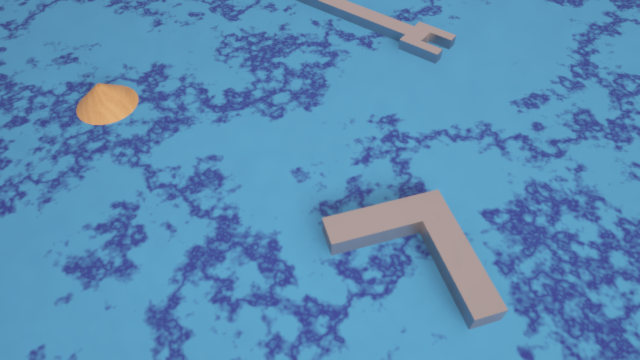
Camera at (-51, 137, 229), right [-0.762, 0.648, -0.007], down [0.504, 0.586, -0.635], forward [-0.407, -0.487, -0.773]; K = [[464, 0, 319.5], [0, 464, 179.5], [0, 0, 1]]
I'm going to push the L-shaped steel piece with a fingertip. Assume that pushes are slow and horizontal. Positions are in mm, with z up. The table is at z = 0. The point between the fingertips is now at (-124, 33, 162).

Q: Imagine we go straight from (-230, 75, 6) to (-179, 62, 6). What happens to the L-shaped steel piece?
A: It slides, and turns counterclockwise by about 25° (seen from above).
